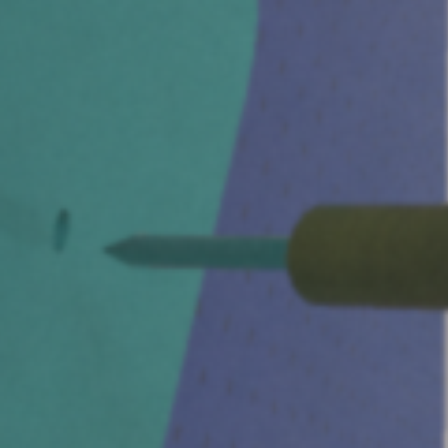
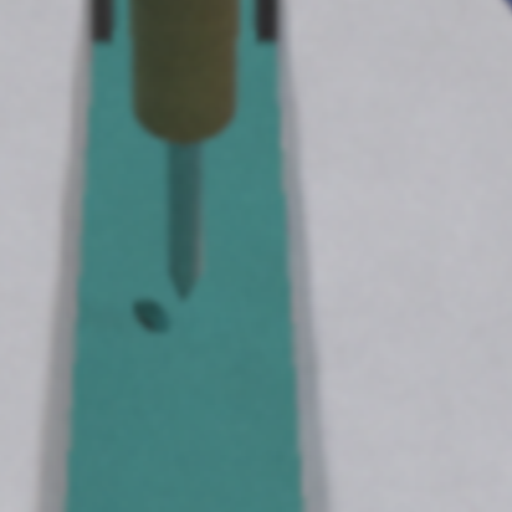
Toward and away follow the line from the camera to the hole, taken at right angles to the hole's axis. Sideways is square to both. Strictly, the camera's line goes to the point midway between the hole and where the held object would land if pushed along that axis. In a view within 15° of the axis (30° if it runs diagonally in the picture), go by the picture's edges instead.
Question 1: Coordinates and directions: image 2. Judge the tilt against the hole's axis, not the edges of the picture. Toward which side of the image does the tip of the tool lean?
Right
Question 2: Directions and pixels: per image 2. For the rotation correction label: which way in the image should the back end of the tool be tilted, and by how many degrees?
Right, 21°
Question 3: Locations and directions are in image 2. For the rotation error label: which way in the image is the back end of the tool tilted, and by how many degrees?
Left, 21°
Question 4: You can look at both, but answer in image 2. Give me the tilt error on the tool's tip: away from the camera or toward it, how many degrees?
Away from the camera, 28°
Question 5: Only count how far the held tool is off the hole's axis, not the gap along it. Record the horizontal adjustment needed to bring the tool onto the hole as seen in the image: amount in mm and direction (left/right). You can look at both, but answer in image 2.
1.3 mm left
